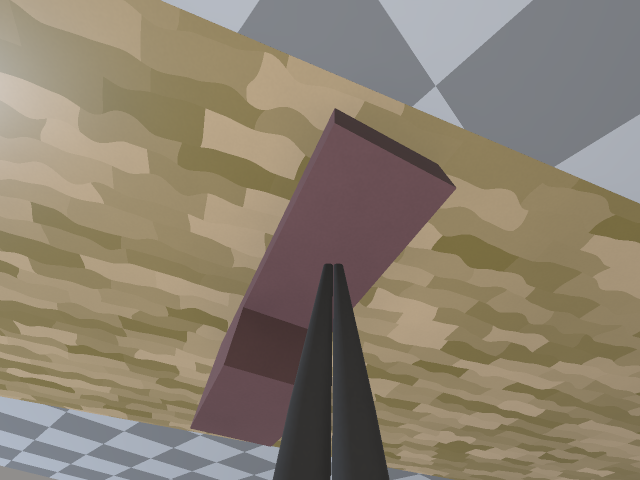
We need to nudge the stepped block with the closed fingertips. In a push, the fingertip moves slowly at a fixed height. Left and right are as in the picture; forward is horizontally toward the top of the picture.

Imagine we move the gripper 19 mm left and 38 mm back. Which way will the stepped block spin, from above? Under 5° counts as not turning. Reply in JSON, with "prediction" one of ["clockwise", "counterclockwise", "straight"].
{"prediction": "straight"}

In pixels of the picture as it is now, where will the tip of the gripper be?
(278, 351)

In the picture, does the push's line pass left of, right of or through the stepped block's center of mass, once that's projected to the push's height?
Through it
